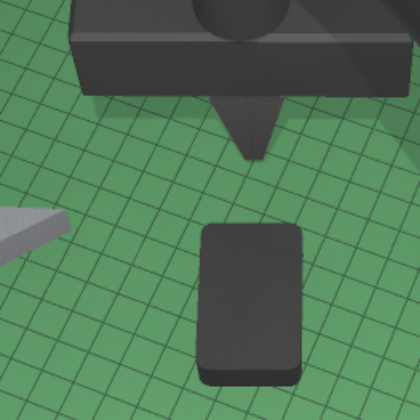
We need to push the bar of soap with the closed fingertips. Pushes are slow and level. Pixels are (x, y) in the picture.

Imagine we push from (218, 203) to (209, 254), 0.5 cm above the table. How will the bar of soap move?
It slides, and turns counterclockwise by about 5° (seen from above).
